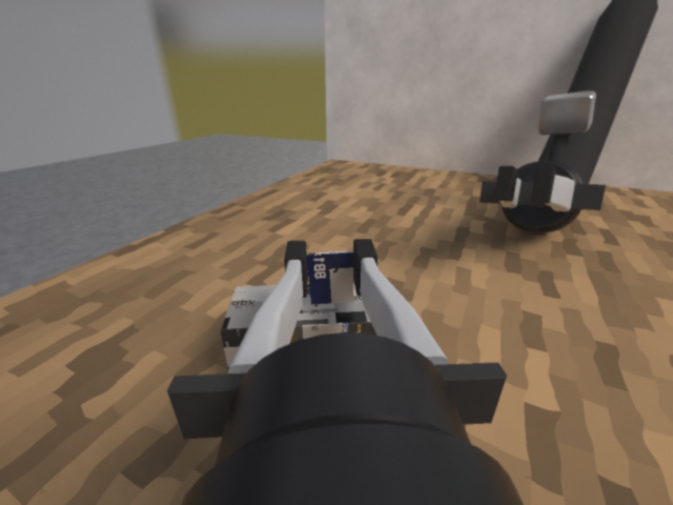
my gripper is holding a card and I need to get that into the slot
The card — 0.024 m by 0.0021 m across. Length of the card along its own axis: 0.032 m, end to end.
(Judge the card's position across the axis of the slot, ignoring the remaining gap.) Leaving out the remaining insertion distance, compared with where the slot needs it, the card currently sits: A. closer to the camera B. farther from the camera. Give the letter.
B
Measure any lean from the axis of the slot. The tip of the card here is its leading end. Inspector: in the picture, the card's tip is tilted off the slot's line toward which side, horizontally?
Right
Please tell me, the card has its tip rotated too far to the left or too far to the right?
Too far to the right.
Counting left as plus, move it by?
9.3 mm
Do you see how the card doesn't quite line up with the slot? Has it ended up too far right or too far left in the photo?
It's ended up too far right.
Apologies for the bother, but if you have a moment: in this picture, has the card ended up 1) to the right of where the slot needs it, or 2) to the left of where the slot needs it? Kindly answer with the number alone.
1
